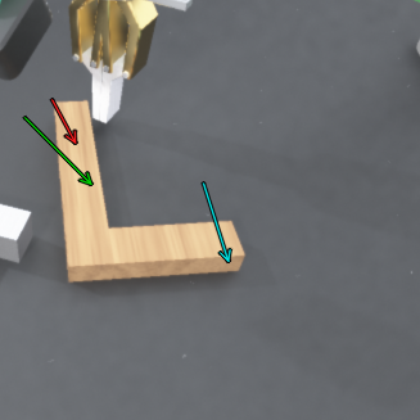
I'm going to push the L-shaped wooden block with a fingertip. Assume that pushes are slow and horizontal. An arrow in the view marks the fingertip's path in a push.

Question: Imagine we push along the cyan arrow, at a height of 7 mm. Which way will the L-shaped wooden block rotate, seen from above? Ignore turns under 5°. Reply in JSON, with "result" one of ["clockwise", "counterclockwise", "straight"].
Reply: {"result": "clockwise"}
